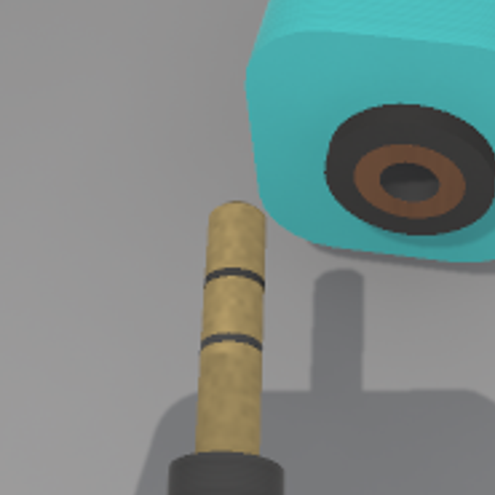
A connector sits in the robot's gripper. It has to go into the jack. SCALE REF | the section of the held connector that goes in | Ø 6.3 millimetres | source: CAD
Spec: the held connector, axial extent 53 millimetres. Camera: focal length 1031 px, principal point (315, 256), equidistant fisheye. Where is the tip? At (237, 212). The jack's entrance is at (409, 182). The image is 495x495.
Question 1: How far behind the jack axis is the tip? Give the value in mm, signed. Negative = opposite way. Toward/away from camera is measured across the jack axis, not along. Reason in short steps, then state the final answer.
Tip at (237, 212), jack at (409, 182)
Gap along the axis ≈ 10.4 mm
Pushed straight in, it lands at (258, 142)
Its miss has a component of 5.2 px toward the viewer
Scale that way ≈ 5.54 px/mm
Offset = 5.2 / 5.54 = 0.9 mm
=> -0.9
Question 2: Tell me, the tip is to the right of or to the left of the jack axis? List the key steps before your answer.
Tip at (237, 212), jack at (409, 182)
Gap along the axis ≈ 10.4 mm
Pushed straight in, it lands at (258, 142)
Its miss has a component of 156.8 px to the left
Scale that way ≈ 8.61 px/mm
Offset = 156.8 / 8.61 = 18.2 mm
=> left
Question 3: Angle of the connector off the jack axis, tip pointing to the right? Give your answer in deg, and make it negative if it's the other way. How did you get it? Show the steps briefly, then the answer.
Tip at (237, 212)
30 mm back along its center line: (226, 471)
If it were straight, that would be at (168, 458)
The difference has a component of 58.6 px to the right
At about 10.45 px/mm, that's 58.6 / 10.45 = 5.6 mm
Its back end leans asin(5.6 / 30) = 11° that way, so its tip points to the left
=> -11
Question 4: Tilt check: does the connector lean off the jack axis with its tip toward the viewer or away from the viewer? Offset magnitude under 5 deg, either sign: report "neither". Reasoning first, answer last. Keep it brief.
If it were straight, the connector would be seen about 54° from end-on
It's seen about 56° from end-on
Its back end leans 56 - 54 = 2° away from the viewer, so its tip points toward the viewer
=> neither
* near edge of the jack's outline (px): (415, 163)
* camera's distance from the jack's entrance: 12.1 cm
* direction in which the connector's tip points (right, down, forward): [0.00, -0.85, 0.52]
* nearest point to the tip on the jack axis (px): (397, 253)
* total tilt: 11 deg
